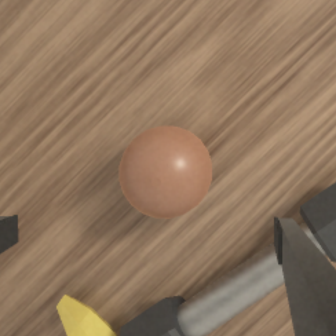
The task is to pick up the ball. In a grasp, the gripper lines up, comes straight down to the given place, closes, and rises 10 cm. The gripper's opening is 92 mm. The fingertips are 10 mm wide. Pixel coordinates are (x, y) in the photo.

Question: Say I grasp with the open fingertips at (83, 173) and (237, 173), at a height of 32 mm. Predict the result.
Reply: It's held firmly, and lifts cleanly.
